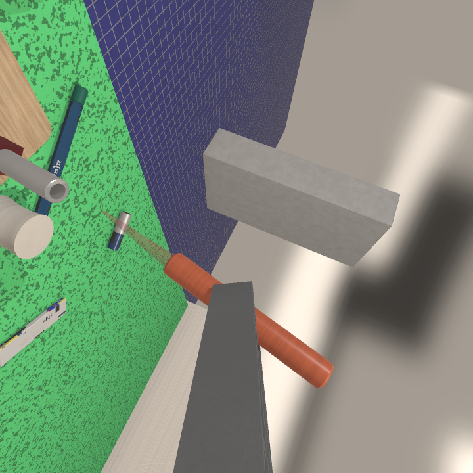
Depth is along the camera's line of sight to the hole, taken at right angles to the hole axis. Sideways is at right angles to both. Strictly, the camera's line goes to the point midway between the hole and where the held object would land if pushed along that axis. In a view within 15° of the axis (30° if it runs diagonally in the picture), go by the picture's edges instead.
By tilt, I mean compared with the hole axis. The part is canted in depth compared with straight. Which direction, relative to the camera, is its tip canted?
Toward the camera
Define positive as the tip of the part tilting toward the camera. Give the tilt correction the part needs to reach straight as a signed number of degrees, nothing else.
-13
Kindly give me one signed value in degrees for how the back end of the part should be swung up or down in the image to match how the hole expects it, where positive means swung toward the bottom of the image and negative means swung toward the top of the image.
-6°
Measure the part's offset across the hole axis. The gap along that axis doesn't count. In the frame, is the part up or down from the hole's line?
It's up from the line in the frame.
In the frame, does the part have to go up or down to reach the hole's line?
It has to go down in the frame.
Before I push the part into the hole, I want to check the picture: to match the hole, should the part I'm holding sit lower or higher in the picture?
lower
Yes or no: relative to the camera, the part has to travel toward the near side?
No
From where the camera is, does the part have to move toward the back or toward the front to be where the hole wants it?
back
